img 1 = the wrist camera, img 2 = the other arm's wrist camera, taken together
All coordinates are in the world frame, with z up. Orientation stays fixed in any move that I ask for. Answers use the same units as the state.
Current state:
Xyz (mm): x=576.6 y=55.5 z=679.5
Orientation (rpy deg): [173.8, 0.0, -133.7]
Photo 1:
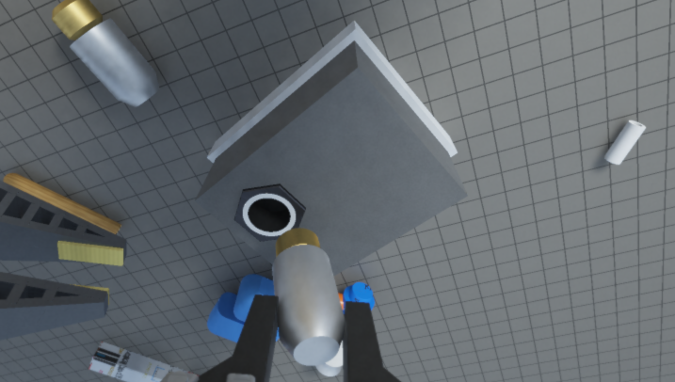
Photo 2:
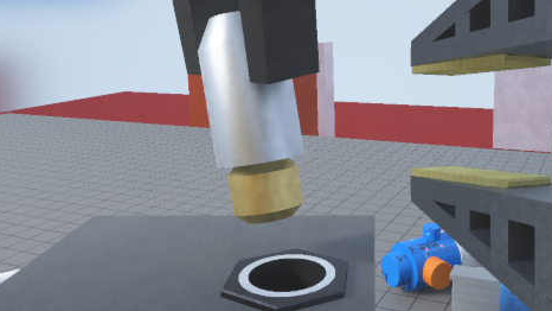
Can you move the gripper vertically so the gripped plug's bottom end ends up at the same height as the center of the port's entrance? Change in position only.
x=0.0 y=0.0 z=-9.1
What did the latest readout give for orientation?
[173.8, 0.0, -133.7]
